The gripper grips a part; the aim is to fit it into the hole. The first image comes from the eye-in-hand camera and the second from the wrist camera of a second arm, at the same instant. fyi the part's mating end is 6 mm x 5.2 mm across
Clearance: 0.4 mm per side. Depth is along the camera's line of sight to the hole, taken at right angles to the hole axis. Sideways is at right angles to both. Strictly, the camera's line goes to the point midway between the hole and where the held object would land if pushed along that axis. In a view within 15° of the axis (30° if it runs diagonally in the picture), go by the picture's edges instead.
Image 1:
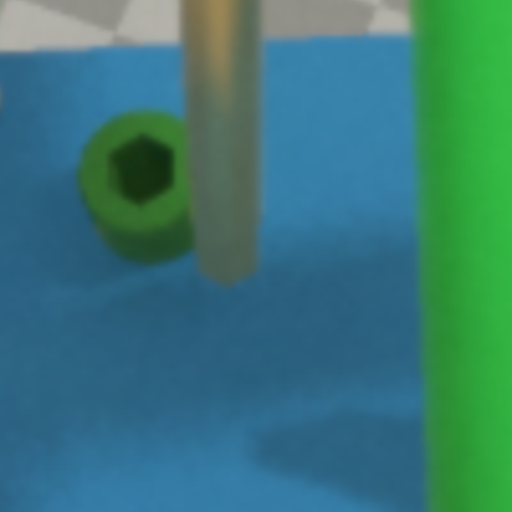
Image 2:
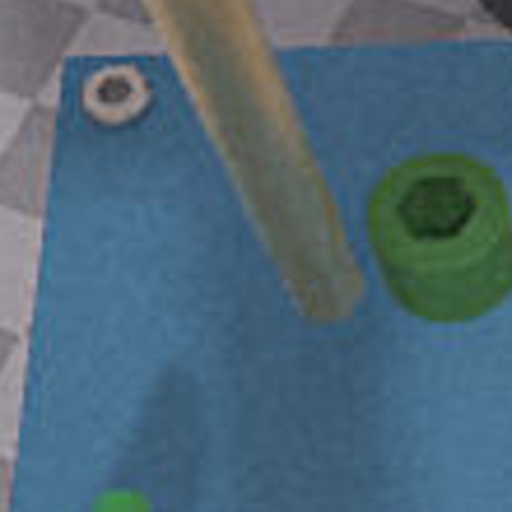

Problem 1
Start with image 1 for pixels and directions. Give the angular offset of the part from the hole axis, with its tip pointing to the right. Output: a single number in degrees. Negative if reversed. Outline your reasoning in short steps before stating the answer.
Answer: Tip at (227, 255)
30 mm back along its center line: (223, 115)
If it were straight, that would be at (179, 124)
The difference has a component of 44.4 px to the right
At about 13.19 px/mm, that's 44.4 / 13.19 = 3.4 mm
Its rear end leans asin(3.4 / 30) = 7° that way, so its tip points to the left
So: -7

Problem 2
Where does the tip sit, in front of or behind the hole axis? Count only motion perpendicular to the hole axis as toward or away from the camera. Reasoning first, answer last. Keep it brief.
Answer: Image 1: tip at (227, 255), hole at (141, 169)
Image 2: tip at (328, 291), hole at (436, 207)
Let g be the gap along the axis, d the offset away from image 1's camera, and s the offset to the right in image 1
s ≈ 4.2 mm
In image 1 it looks -9.5 mm out along the axis: 0.38 g + 0.92 d - 0.02 s = -9.5
In image 2 it looks -4.1 mm out along the axis: 0.58 g + 0.09 d - 0.81 s = -4.1
Solving: g = 0.4 mm, d = -10.4 mm
So: in front
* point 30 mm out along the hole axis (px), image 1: (84, 31)
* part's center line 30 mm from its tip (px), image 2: (239, 91)
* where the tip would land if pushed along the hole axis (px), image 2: (329, 294)
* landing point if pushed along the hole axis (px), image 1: (227, 257)

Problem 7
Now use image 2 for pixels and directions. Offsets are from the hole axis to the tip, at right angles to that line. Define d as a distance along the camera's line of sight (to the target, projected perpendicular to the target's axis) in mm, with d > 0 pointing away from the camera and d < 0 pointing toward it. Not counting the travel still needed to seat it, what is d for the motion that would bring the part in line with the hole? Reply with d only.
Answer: 4.8
